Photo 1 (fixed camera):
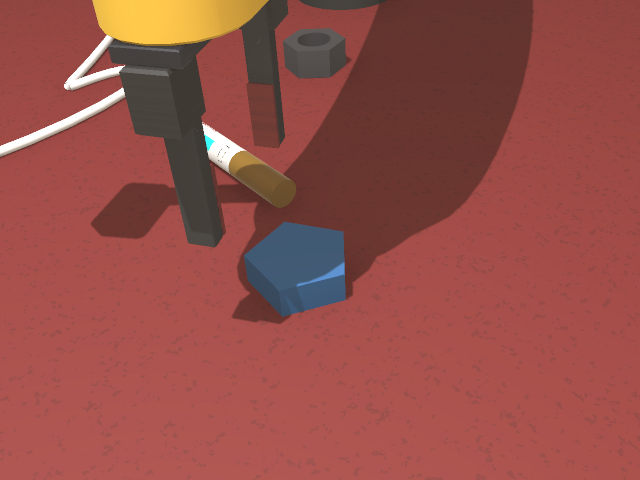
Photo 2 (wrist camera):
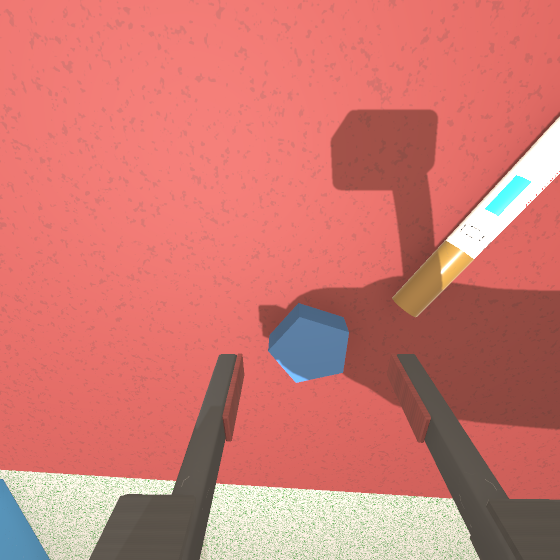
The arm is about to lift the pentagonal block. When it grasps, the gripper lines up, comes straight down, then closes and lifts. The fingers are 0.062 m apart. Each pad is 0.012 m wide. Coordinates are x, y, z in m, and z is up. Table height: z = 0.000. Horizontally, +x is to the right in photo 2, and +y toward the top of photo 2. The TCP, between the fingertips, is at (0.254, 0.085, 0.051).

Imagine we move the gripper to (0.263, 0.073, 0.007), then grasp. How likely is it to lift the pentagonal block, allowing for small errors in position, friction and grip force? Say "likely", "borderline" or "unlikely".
borderline

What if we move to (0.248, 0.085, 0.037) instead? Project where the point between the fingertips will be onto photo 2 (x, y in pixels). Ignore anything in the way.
(300, 343)

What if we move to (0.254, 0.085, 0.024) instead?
(310, 327)
